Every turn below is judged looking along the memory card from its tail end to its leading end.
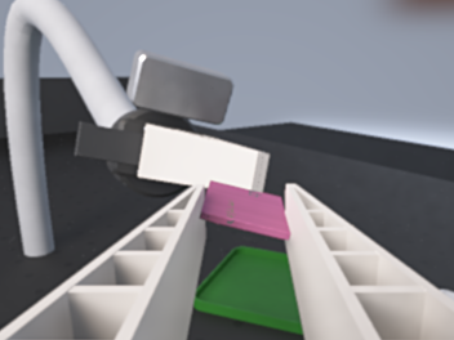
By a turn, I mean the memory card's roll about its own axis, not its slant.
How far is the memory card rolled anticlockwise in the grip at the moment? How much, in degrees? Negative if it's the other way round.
-14
